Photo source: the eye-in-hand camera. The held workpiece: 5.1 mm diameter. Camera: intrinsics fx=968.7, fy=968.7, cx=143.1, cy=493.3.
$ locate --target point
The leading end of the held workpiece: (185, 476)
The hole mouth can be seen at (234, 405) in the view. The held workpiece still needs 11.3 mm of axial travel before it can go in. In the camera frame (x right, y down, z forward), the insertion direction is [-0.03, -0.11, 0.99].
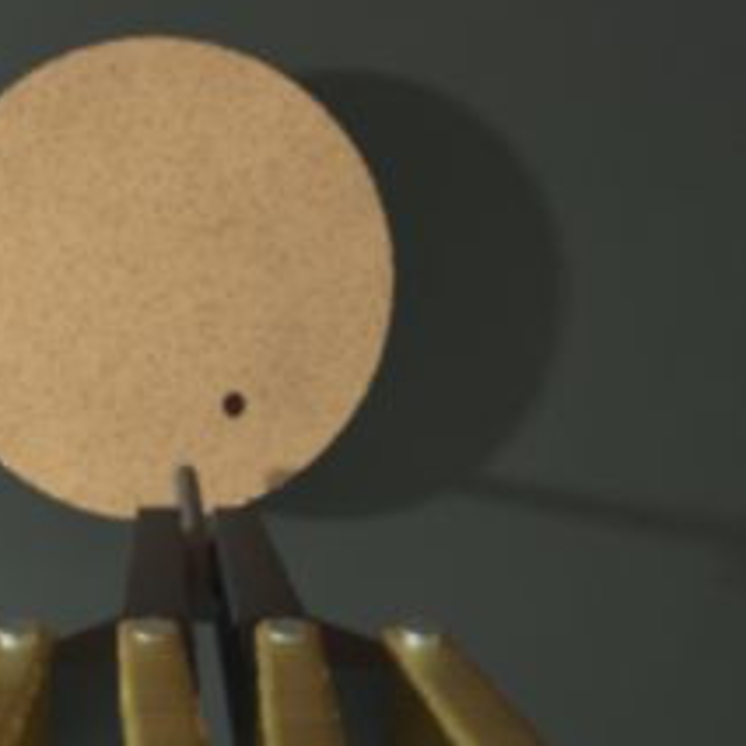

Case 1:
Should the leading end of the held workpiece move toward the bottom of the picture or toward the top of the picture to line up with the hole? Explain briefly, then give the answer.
Tip at (185, 476), hole at (234, 405)
Gap along the axis ≈ 11.3 mm
Pushed straight in, it lands at (181, 471)
Its miss has a component of 66.7 px toward the bottom of the picture
Scale that way ≈ 4.61 px/mm
Offset = 66.7 / 4.61 = 14.5 mm
Answer: up

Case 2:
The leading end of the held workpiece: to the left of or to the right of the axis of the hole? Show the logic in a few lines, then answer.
Tip at (185, 476), hole at (234, 405)
Gap along the axis ≈ 11.3 mm
Pushed straight in, it lands at (181, 471)
Its miss has a component of 52.3 px to the left
Scale that way ≈ 4.6 px/mm
Offset = 52.3 / 4.6 = 11.4 mm
Answer: left

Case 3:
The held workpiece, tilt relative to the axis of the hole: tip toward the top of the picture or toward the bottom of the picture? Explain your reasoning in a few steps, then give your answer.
Tip at (185, 476)
50 mm back along its center line: (198, 571)
If it were straight, that would be at (207, 506)
The difference has a component of 66.8 px toward the bottom of the picture
At about 6.34 px/mm, that's 66.8 / 6.34 = 10.5 mm
Its back end leans asin(10.5 / 50) = 12° that way, so its tip points toward the top of the picture
Answer: up

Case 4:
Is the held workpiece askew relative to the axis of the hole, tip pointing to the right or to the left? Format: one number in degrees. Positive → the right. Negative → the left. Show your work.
Tip at (185, 476)
50 mm back along its center line: (198, 571)
If it were straight, that would be at (207, 506)
The difference has a component of 8.1 px to the left
At about 6.4 px/mm, that's 8.1 / 6.4 = 1.3 mm
Its back end leans asin(1.3 / 50) = 1° that way, so its tip points to the right
Answer: 1
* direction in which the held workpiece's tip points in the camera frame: [0.00, -0.32, 0.95]
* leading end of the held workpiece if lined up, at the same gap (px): (241, 406)
